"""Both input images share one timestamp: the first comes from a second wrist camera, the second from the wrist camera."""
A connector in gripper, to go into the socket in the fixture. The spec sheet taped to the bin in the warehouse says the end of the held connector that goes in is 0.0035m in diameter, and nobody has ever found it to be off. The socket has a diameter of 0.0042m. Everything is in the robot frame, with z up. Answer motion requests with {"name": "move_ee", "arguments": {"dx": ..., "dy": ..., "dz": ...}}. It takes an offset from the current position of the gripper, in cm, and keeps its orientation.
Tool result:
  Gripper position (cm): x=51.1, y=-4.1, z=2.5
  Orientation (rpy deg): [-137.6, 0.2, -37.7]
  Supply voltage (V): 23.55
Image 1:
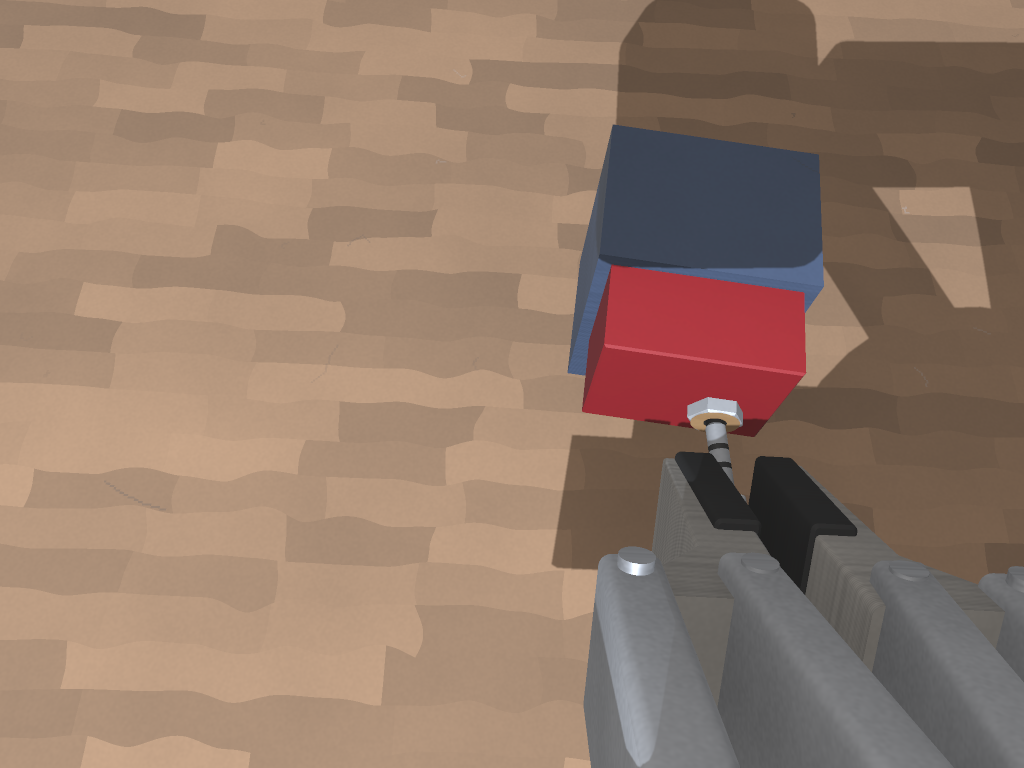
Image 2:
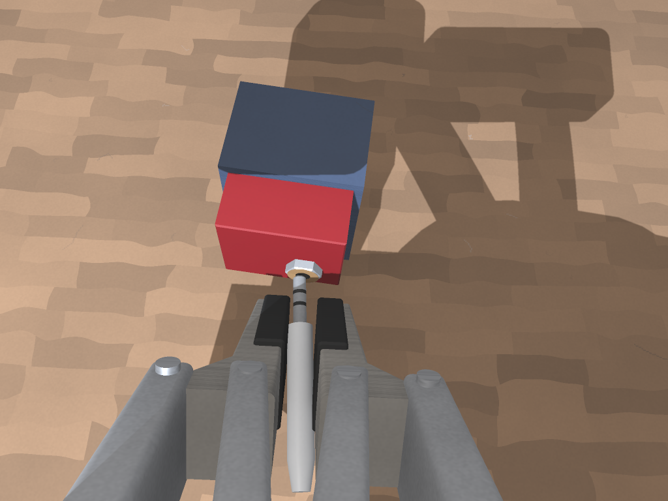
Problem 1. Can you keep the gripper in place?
{"name": "move_ee", "arguments": {"dx": 0.0, "dy": 0.0, "dz": 0.0}}
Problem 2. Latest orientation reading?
[-137.6, 0.2, -37.7]
